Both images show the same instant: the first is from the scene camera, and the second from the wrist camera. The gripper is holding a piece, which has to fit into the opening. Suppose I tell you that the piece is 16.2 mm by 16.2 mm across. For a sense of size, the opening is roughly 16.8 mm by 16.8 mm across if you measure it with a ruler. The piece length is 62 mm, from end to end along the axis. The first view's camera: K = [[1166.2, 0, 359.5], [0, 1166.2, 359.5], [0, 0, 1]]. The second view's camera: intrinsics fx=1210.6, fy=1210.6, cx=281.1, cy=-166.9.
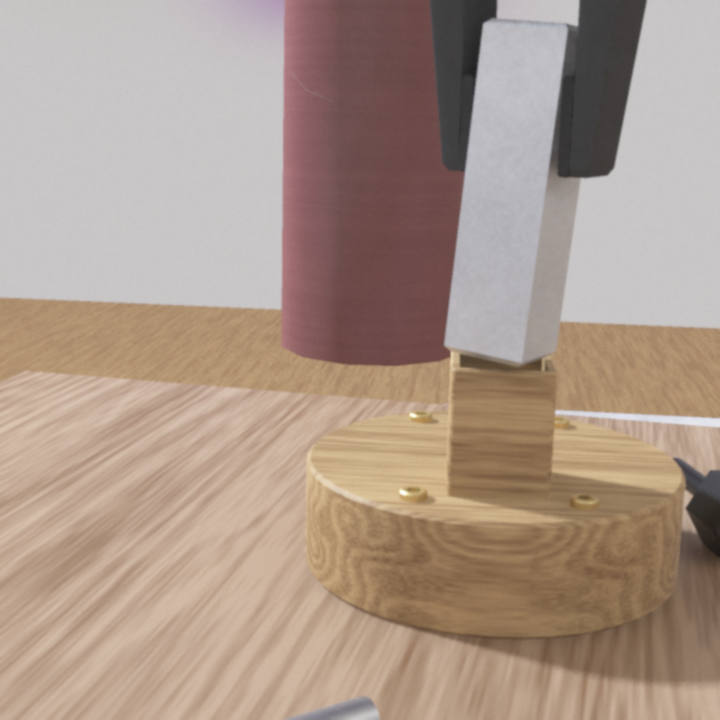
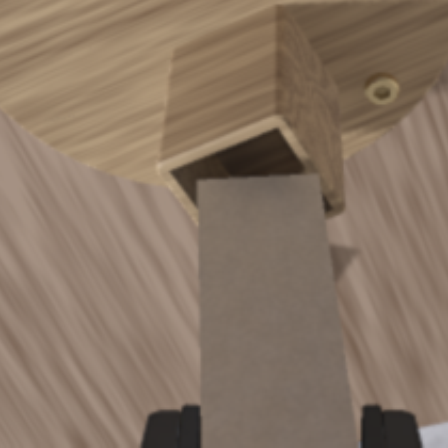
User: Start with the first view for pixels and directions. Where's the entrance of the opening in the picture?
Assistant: (502, 359)
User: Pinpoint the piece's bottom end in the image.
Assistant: (499, 354)
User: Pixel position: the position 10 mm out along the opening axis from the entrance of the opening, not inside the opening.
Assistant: (504, 309)
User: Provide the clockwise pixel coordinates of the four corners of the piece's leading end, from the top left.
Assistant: (451, 351), (483, 342), (547, 356), (517, 366)
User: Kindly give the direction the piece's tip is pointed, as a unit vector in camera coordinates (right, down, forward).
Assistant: [-0.10, 0.97, 0.23]
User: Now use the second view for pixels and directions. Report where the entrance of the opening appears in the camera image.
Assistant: (252, 190)
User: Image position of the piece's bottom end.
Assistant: (258, 217)
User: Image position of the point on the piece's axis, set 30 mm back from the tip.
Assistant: (272, 404)
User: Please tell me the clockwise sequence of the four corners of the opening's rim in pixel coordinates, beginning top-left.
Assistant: (168, 171), (277, 126), (334, 209), (228, 250)
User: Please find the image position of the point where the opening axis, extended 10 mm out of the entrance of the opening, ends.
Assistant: (250, 246)
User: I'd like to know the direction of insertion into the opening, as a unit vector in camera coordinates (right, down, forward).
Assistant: [0.00, -0.47, 0.88]
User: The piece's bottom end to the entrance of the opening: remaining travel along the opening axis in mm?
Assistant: 1.8 mm
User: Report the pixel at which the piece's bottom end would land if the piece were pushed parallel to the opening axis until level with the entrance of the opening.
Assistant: (258, 207)
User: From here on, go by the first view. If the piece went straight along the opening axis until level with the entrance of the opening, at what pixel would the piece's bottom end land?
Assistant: (499, 363)
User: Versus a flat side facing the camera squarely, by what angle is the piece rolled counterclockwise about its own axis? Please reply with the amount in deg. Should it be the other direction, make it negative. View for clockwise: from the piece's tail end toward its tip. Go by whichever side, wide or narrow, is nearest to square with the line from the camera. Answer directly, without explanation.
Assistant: -24
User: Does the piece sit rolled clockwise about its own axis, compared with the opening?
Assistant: yes
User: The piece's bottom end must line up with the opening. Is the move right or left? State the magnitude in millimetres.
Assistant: right, 0.5 mm
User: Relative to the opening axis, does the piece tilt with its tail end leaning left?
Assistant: no
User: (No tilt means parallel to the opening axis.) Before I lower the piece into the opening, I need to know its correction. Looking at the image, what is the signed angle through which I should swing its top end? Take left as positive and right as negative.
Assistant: 5°
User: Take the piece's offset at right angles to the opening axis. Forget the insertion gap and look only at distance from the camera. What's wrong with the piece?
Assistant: Too close to the camera.
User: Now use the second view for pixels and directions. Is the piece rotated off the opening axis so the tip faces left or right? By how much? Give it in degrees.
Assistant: left, 4°
